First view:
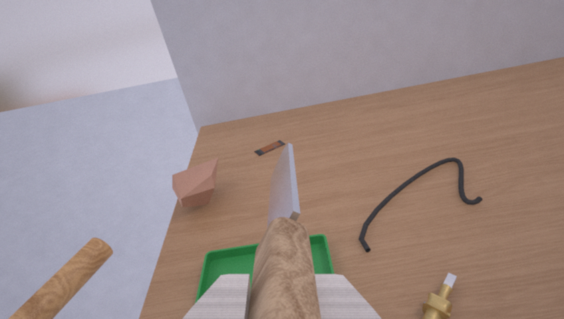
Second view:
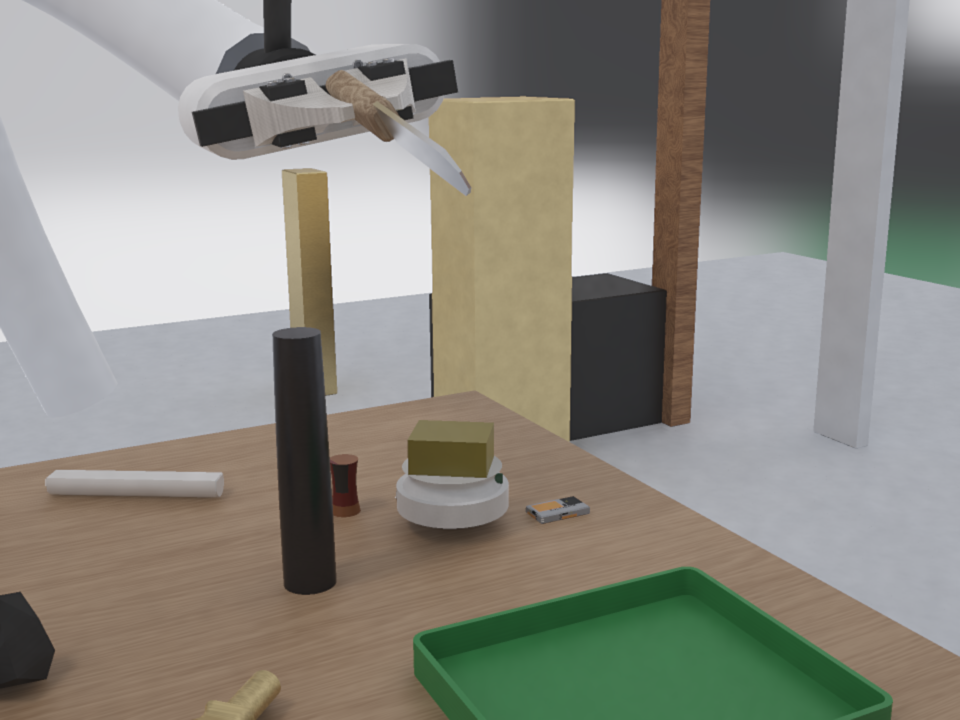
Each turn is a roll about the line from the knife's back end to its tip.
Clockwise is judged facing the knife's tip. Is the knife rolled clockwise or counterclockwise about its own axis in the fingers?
counterclockwise
